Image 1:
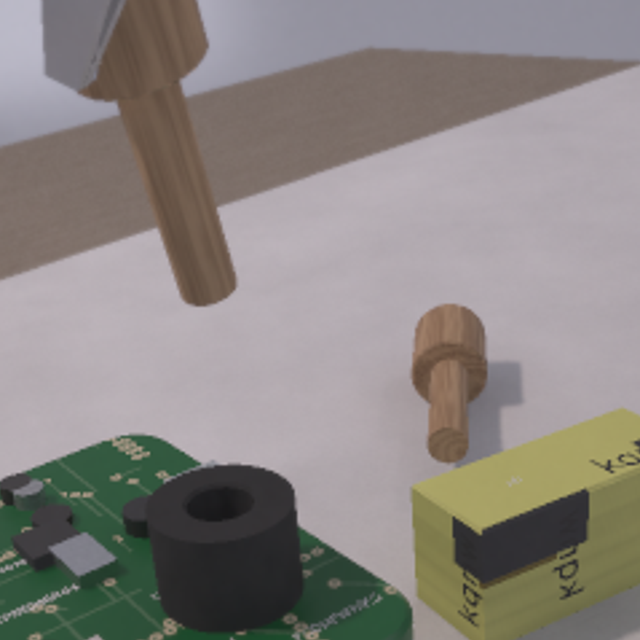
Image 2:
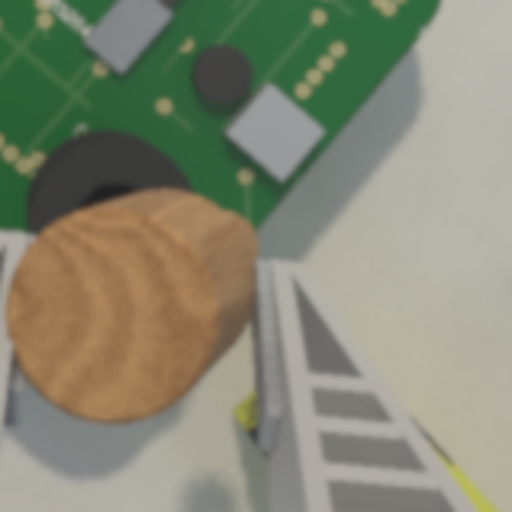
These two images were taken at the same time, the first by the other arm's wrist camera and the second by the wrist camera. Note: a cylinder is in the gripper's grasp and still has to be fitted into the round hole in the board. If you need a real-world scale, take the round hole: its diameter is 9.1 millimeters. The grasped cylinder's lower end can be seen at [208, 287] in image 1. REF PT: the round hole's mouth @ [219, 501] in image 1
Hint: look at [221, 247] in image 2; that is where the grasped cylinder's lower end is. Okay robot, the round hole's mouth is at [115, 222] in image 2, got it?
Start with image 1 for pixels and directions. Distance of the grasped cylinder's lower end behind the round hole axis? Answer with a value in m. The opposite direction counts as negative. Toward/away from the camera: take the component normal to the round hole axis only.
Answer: 0.0083

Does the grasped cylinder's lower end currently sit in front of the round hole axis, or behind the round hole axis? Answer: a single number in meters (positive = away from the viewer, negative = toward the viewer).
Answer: 0.0083

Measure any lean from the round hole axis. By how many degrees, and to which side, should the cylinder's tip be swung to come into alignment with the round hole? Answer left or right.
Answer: 8 degrees, left

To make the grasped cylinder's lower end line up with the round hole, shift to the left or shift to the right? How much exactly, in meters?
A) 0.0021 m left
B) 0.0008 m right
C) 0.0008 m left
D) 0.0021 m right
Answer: A

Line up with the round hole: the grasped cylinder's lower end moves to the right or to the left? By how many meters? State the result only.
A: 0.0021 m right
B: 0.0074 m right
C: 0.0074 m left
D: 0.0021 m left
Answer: D

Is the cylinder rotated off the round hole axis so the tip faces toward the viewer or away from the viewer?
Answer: away

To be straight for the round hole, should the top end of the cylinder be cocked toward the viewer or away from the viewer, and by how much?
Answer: Away from the viewer, 16°

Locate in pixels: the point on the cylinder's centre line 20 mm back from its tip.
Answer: [168, 155]

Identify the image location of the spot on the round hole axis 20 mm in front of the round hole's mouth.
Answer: [201, 364]

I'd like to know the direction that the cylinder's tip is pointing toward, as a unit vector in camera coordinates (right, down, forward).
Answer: [0.26, 0.73, 0.63]

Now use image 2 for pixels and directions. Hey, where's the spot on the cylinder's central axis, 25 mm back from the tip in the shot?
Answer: [179, 273]

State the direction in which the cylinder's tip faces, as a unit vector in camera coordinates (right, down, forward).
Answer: [0.15, 0.05, 0.99]

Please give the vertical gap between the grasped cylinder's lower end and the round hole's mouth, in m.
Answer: 0.0271

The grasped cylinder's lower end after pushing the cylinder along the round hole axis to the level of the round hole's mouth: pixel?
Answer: [186, 215]

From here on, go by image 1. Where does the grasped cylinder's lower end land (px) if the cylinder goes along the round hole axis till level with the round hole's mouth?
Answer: [231, 469]
